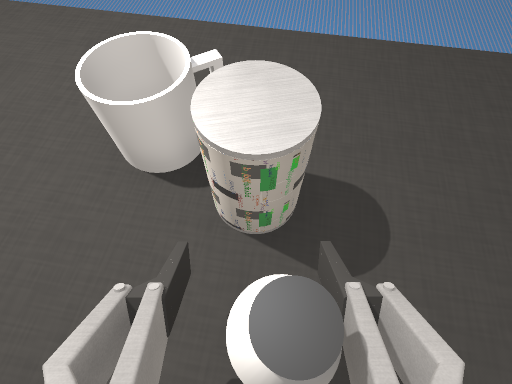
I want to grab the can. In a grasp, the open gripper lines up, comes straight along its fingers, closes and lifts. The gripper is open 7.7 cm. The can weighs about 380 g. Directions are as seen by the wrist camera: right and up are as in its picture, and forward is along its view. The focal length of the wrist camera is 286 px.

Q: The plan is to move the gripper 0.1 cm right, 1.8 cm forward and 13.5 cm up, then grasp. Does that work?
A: No.

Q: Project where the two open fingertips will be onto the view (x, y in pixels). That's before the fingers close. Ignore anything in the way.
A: (198, 46) and (315, 46)

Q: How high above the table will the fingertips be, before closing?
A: 11.0 cm

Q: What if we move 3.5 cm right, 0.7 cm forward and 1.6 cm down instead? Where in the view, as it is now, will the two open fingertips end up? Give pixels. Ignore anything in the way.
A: (248, 280) and (372, 279)

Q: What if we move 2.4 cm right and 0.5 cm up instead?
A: (229, 250) and (358, 249)

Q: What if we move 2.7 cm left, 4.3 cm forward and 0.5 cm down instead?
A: (166, 251) and (270, 251)

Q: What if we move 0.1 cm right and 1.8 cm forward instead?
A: (198, 251) and (315, 251)
